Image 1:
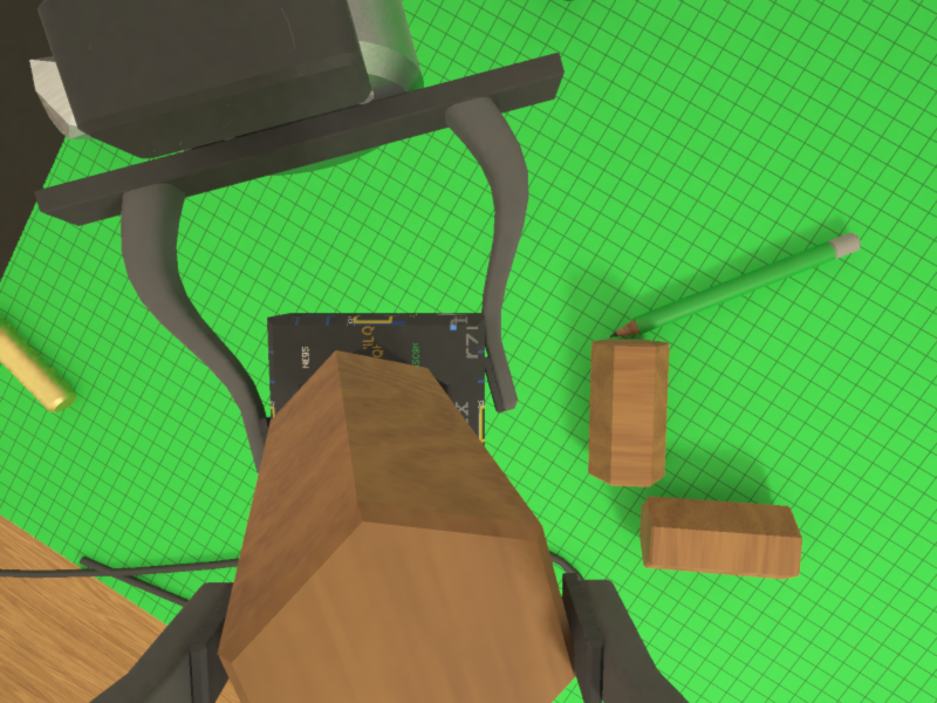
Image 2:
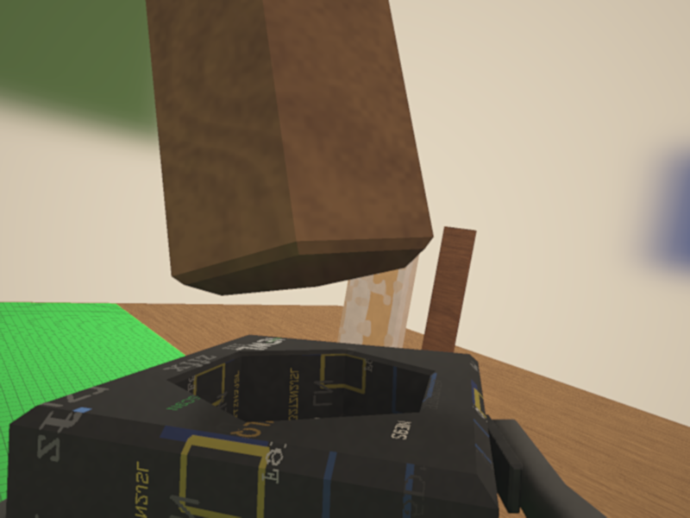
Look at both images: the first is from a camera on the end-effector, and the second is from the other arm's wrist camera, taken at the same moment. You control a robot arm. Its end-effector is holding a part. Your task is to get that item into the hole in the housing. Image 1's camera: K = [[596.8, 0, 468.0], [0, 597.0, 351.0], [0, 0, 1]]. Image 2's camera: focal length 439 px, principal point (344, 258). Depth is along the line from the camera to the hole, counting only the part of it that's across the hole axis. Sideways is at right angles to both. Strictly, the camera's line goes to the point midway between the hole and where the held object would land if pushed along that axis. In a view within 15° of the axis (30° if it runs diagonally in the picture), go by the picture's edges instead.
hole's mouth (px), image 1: (375, 426)
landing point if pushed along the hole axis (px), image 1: (374, 417)
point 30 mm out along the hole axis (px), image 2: (318, 176)

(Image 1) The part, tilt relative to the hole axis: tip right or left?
left

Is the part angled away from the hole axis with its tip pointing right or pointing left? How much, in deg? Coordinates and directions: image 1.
left, 14°

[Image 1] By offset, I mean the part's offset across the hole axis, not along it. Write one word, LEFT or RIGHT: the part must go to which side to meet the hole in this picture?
RIGHT

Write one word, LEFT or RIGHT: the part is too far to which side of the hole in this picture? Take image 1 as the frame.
LEFT
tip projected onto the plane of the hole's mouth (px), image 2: (306, 379)
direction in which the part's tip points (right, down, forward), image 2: [0.15, 0.98, -0.16]
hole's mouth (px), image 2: (311, 374)
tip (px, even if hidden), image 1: (364, 433)
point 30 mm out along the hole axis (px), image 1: (353, 465)
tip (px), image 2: (310, 275)
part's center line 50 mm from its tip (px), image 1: (393, 563)

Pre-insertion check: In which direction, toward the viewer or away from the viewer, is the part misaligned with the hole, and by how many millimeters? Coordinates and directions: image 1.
Toward the viewer, 2.0 mm

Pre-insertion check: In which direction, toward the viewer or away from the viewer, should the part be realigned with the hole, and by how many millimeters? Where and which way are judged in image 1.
Away from the viewer, 2.0 mm
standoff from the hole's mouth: 15.1 mm

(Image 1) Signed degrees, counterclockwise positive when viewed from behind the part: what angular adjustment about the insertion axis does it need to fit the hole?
-16

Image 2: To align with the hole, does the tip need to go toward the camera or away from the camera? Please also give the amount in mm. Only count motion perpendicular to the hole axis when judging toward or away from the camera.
away, 2.3 mm

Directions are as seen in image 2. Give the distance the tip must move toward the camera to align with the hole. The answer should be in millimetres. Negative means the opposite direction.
-2.3
